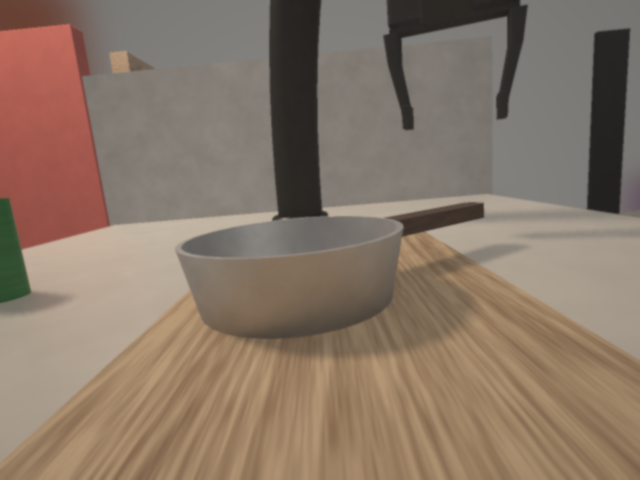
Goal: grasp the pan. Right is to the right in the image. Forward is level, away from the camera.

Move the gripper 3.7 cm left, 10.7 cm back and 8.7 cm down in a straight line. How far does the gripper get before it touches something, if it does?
About 12.9 cm
